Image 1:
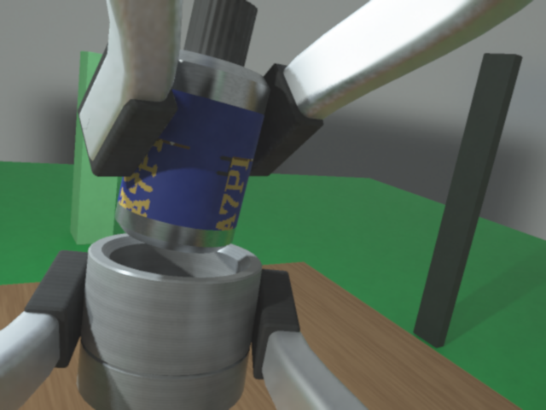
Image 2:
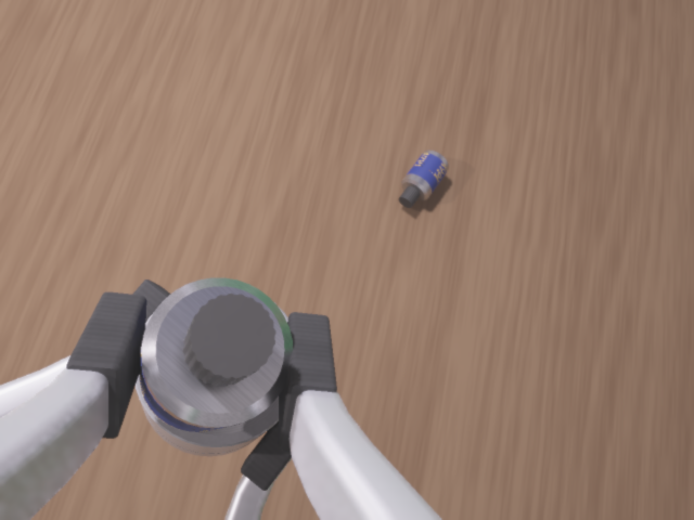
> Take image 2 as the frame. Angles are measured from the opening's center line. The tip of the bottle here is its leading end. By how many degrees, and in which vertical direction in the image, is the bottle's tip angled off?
4° up
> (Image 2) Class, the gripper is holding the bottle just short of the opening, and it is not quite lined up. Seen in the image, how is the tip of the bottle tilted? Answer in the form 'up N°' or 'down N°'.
up 4°
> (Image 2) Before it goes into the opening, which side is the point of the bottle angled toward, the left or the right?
It's angled toward the left.
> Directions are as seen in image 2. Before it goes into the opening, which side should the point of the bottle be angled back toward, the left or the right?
It should be angled back toward the right.
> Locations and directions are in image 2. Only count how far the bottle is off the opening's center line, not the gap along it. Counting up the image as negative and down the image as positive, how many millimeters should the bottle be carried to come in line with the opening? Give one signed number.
-4.1 mm
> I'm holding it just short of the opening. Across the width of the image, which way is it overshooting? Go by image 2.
To the left.
